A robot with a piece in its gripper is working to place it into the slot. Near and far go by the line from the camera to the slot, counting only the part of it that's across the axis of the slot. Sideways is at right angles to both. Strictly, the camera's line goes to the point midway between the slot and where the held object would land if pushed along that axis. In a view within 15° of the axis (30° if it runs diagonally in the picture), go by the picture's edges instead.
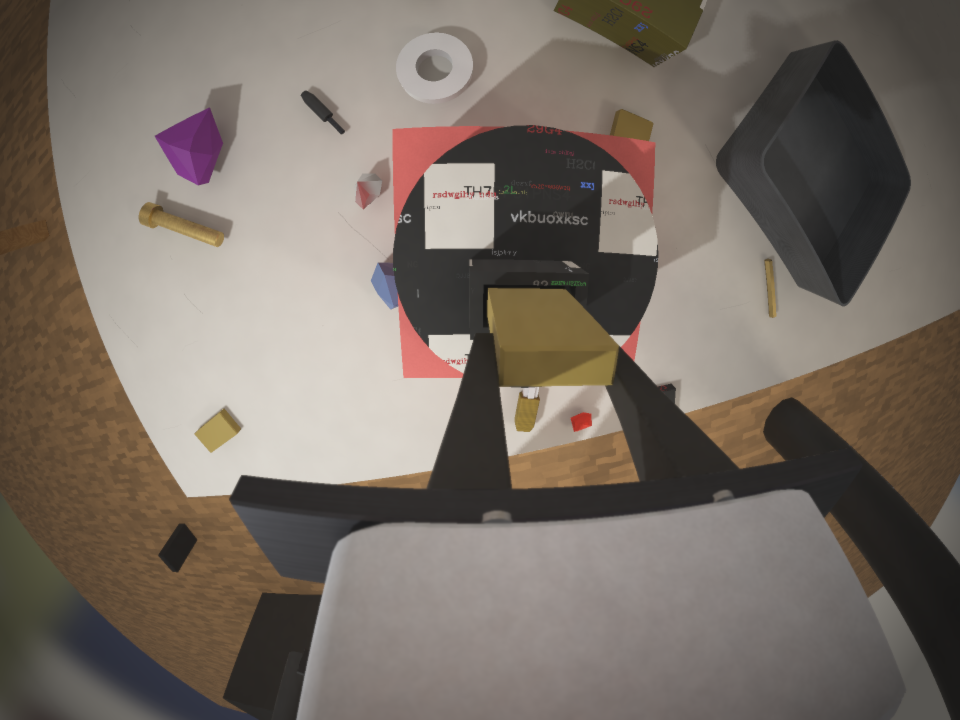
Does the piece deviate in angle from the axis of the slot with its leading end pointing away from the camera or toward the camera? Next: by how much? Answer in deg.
0°
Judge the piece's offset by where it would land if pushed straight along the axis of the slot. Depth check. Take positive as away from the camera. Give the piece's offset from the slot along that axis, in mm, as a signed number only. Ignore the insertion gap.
-3
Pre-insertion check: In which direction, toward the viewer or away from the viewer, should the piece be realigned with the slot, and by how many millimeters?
Away from the viewer, 3 mm
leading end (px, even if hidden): (526, 301)
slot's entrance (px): (529, 306)
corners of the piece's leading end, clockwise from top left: (490, 290), (562, 291), (560, 313), (490, 312)
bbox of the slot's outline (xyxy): [482, 284, 575, 328]
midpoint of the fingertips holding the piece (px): (542, 340)
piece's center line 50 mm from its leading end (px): (555, 357)
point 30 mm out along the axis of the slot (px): (544, 335)
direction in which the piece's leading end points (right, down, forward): [-0.01, -0.40, 0.92]
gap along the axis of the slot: 2 mm
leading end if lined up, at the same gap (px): (530, 308)
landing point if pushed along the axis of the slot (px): (525, 300)
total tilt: 0°
